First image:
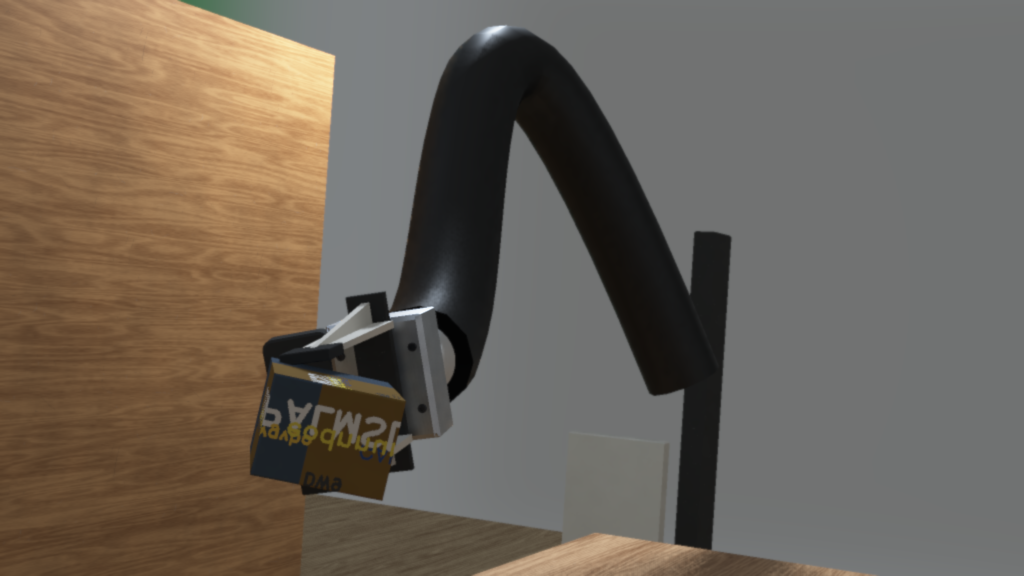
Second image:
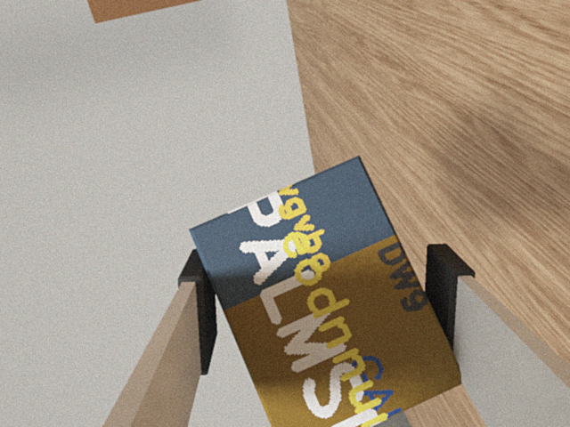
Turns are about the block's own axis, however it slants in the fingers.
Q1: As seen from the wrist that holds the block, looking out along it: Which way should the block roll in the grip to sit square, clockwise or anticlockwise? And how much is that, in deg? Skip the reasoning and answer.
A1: 22.6 deg clockwise

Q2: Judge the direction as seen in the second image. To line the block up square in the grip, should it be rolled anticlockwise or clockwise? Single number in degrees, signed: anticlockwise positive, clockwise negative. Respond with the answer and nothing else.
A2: -22.6

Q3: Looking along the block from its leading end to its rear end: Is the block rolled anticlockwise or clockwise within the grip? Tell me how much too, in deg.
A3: 22.6 deg clockwise

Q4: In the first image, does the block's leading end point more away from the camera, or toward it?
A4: Toward

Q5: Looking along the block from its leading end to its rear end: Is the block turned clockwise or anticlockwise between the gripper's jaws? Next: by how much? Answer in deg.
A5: 22.6 deg clockwise
